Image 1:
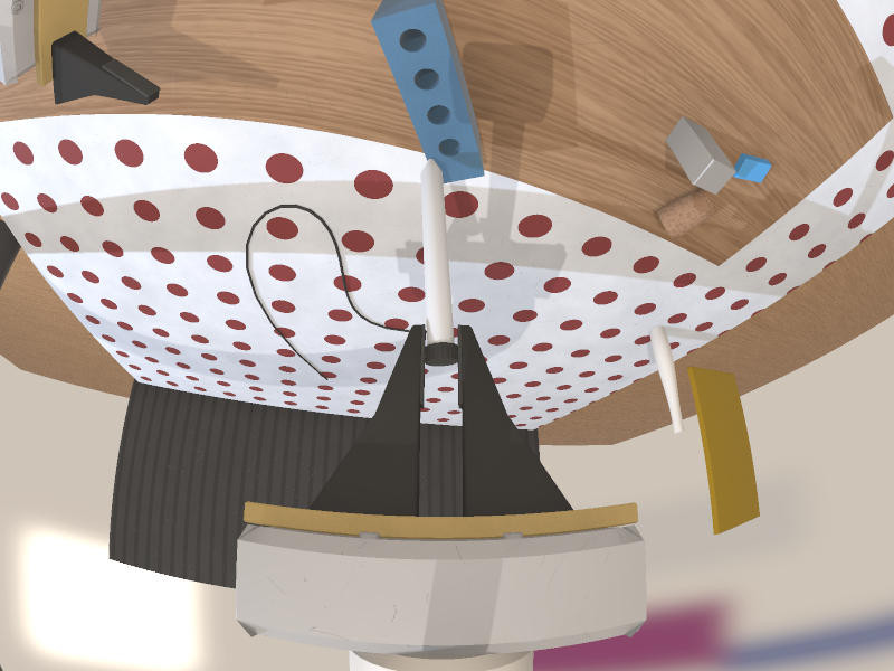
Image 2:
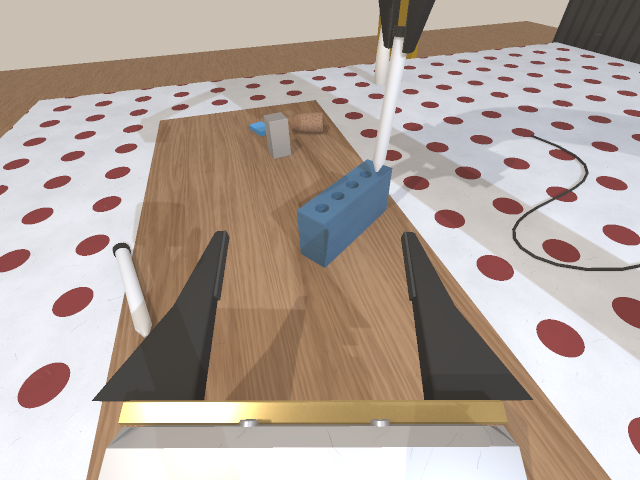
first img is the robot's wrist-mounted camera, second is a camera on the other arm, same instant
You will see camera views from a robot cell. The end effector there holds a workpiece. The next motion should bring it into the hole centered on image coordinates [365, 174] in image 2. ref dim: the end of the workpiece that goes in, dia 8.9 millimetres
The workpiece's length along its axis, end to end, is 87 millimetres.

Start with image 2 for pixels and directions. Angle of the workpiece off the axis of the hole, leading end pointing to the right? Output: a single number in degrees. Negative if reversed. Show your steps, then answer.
Leading end at (376, 171)
50 mm back along its center line: (390, 97)
If it were straight, that would be at (384, 99)
The difference has a component of 6.1 px to the right
At about 1.63 px/mm, that's 6.1 / 1.63 = 3.7 mm
Its tail end leans asin(3.7 / 50) = 4° that way, so its leading end points to the left
Final answer: -4
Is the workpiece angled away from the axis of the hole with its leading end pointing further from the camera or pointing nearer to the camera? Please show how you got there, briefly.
If it were straight, the workpiece would be seen about 59° from end-on
It's seen about 68° from end-on
Its tail end leans 68 - 59 = 9° further from the camera, so its leading end points nearer to the camera
Final answer: Nearer
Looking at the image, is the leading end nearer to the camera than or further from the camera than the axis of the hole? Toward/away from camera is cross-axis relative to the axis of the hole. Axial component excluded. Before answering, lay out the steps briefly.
Image 2: leading end at (376, 171), hole at (365, 174)
Image 1: leading end at (430, 160), hole at (449, 147)
Let g be the gap along the axis, d the offset away from image 2's camera, and s the offset to the right in image 2
s ≈ 7.8 mm
In image 2 it looks 2.6 mm out along the axis: 0.85 g + 0.52 d - 0.01 s = 2.6
In image 1 it looks -8.1 mm across the axis (right is positive): 0.68 d - 0.73 s = -8.1
Solving: g = 5.3 mm, d = -3.5 mm
Final answer: Nearer
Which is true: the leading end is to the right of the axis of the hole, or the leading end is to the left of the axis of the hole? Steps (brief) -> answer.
Leading end at (376, 171), hole at (365, 174)
Gap along the axis ≈ 5.3 mm
Pushed straight in, it lands at (376, 177)
Its miss has a component of 10.7 px to the right
Scale that way ≈ 1.37 px/mm
Offset = 10.7 / 1.37 = 7.8 mm
Final answer: Right
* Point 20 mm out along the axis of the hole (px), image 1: (450, 176)
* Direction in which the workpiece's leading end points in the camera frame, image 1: [-0.06, -0.95, 0.31]
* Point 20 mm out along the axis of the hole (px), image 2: (367, 149)
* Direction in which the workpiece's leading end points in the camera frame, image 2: [-0.07, 0.81, 0.58]
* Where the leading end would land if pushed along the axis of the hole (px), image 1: (431, 153)
